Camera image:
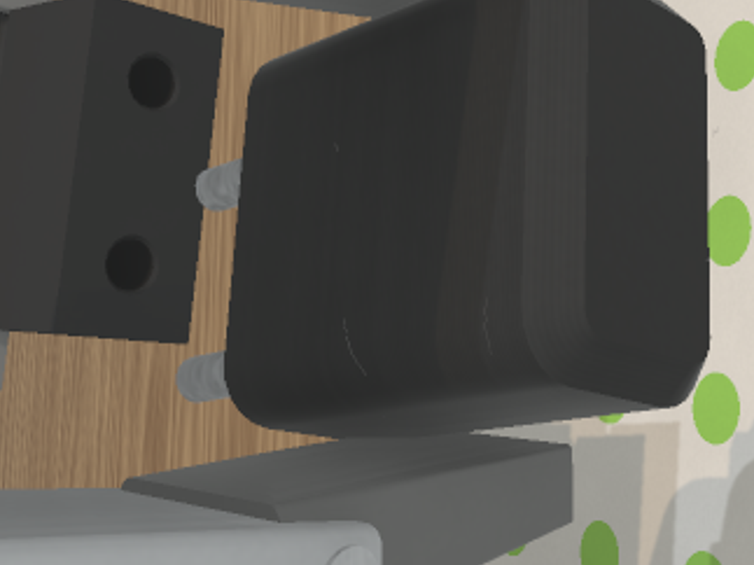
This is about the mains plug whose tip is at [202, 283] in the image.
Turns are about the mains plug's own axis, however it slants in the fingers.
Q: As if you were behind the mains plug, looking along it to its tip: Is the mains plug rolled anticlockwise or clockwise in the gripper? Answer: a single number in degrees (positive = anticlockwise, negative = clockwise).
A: -14
